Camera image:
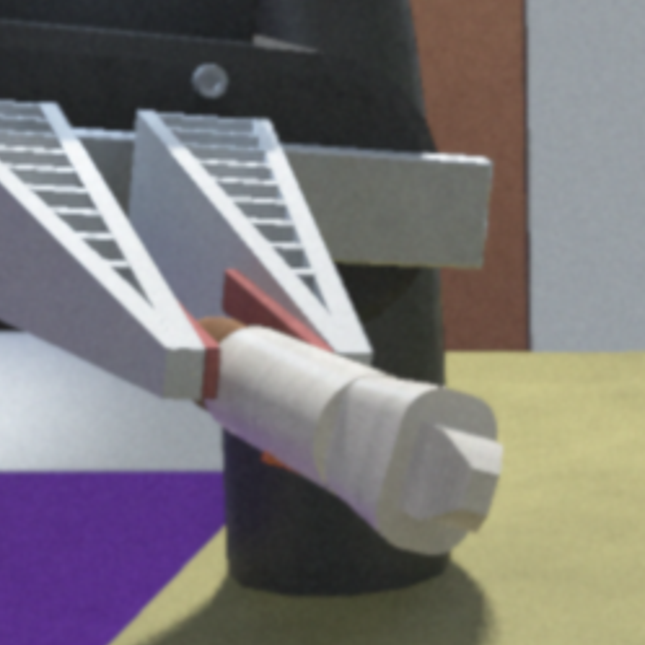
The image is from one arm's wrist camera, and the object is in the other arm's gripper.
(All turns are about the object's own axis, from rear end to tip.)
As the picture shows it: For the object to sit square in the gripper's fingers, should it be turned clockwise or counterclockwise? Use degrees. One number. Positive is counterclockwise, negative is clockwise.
+14

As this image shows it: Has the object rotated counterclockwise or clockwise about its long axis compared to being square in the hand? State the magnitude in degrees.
clockwise, 14°

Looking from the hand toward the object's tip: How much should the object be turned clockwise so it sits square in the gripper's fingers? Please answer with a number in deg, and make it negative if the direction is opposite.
+14
